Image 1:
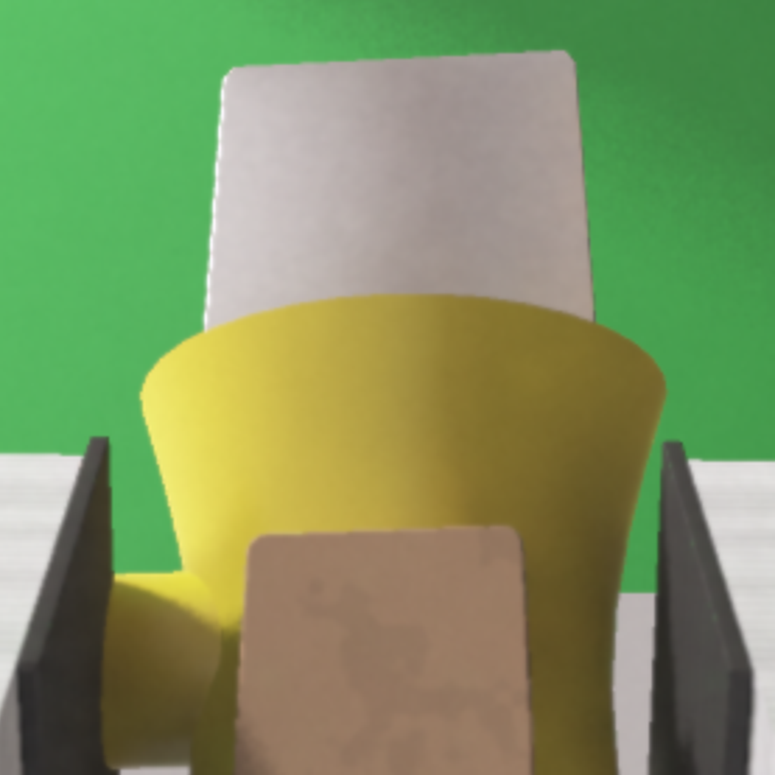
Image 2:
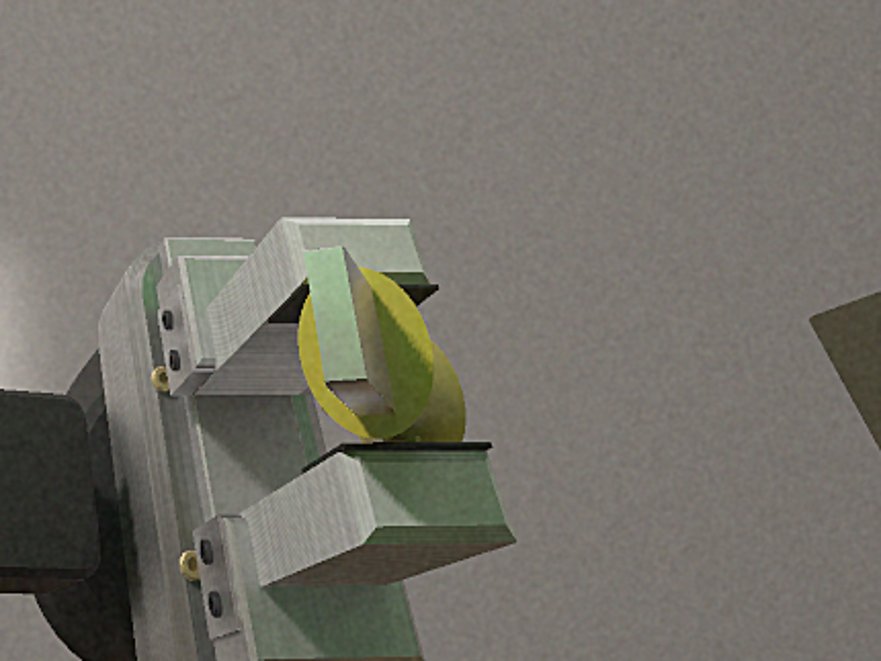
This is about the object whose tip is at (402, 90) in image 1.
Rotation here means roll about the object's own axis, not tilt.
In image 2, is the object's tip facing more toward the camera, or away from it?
toward
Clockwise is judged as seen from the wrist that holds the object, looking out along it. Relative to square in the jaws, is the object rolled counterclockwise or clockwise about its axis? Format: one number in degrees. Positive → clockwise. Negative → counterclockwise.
-5
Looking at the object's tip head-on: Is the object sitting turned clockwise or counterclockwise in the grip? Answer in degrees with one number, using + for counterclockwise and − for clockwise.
-5
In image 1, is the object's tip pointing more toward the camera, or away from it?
away
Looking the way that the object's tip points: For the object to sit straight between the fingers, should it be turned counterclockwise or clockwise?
clockwise
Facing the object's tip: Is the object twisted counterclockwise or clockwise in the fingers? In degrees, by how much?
5 degrees clockwise
